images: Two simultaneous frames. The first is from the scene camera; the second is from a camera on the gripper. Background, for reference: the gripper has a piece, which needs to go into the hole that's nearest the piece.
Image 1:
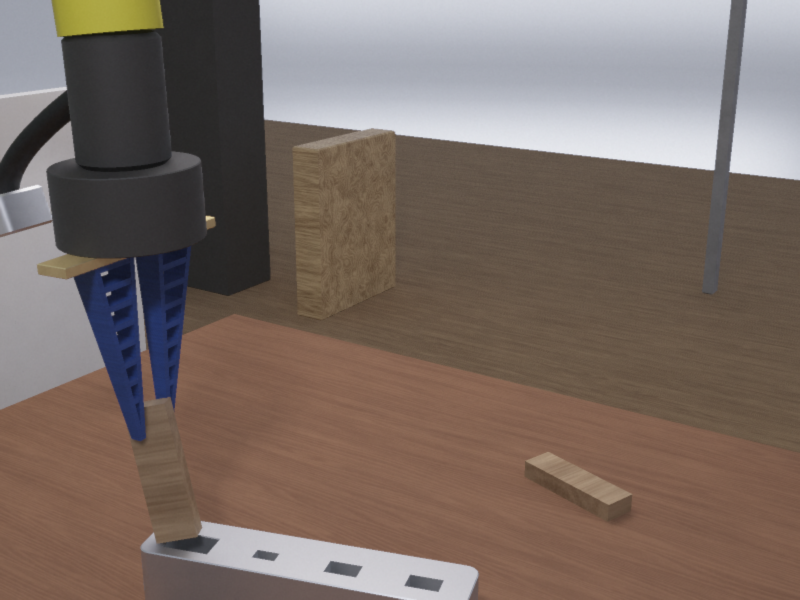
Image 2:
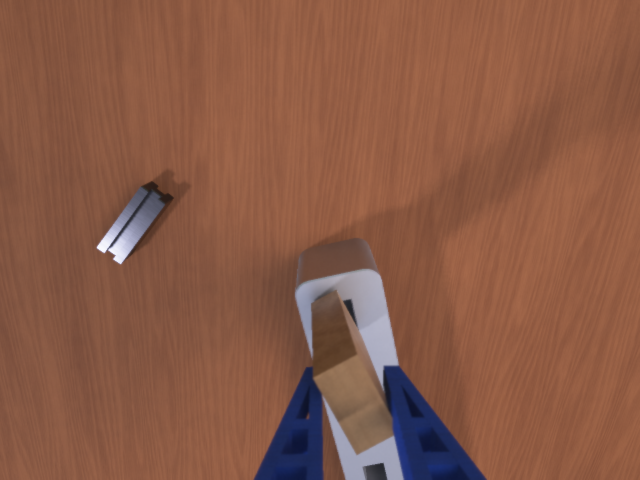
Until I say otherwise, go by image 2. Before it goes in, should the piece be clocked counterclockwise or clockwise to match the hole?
clockwise

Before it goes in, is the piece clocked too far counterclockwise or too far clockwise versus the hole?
counterclockwise

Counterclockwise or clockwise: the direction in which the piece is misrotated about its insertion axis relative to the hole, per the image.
counterclockwise

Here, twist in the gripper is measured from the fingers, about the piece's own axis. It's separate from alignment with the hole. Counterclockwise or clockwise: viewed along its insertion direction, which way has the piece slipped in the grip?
It has slipped counterclockwise in the grip.

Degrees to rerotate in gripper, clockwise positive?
+28°

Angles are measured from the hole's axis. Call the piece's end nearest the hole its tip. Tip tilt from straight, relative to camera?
13° away from the camera.

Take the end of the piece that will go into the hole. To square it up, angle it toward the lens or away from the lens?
Toward the lens

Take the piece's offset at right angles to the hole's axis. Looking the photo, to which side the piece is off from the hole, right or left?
Left

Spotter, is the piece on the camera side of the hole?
Yes

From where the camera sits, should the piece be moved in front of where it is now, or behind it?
behind

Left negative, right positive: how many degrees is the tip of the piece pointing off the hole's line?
-2°
